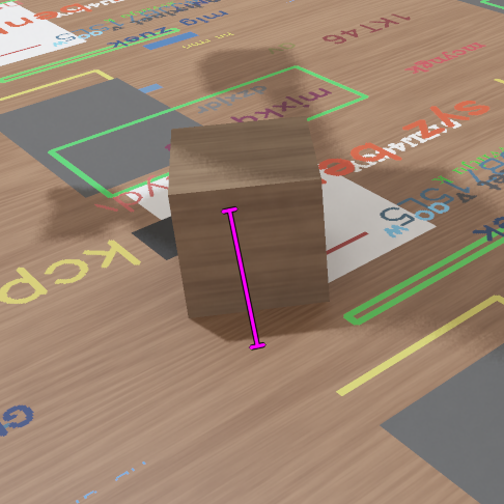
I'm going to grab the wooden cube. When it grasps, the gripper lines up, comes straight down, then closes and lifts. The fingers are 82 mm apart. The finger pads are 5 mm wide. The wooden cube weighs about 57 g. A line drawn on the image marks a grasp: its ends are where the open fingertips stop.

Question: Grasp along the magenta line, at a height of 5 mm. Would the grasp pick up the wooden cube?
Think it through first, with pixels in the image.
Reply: Open fingertips: (229, 210) and (257, 346)
Way in: clear.
The fingers overlap it by 41 mm from their tips.
Width at the pads: 45 mm
Once gripped, the pads press on it head-on.
Weight: about 57 g
Center of mass: (249, 213), 5 mm horizontally from the middle of where it's gripped
The pads can hold that.
Answer: Yes.
